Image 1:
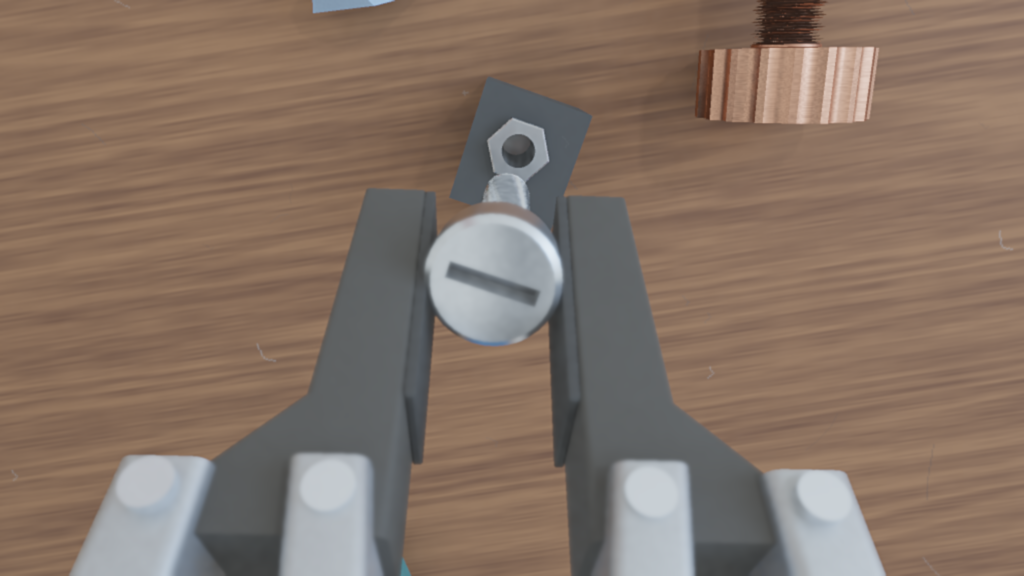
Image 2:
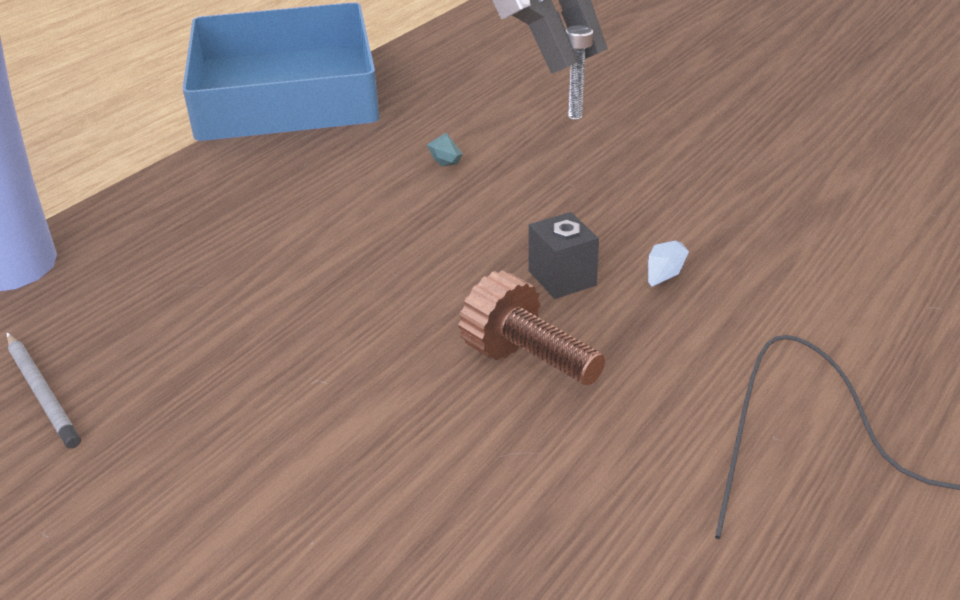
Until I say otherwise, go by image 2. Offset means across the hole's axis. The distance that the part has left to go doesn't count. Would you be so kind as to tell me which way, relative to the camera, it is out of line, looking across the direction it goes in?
Away from the camera
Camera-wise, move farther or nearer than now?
Nearer
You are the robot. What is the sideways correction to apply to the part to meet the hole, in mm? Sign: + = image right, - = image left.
-3.3 mm
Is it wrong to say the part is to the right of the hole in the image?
No
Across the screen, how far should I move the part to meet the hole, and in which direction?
3.3 mm to the left
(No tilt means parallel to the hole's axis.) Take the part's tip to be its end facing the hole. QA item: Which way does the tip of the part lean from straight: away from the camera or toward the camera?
The tip leans 2° toward the camera.
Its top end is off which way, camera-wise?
Away from the camera.
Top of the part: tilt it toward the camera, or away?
Toward
